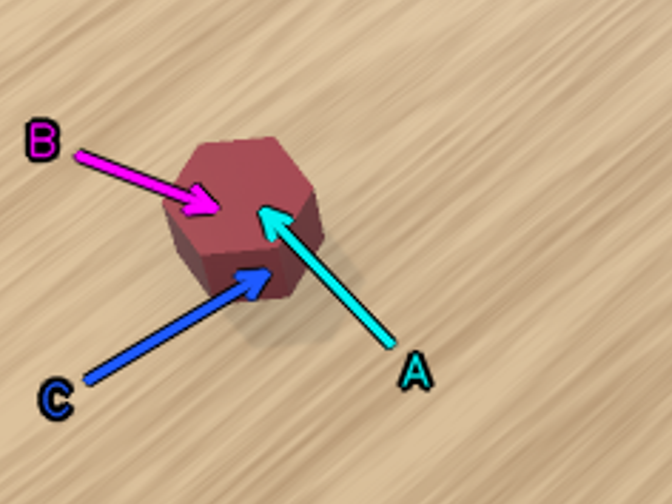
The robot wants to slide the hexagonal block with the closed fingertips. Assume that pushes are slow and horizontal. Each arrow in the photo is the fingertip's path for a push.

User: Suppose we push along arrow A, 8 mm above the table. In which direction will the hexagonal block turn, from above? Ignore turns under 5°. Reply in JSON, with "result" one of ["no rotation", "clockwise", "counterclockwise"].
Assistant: {"result": "counterclockwise"}
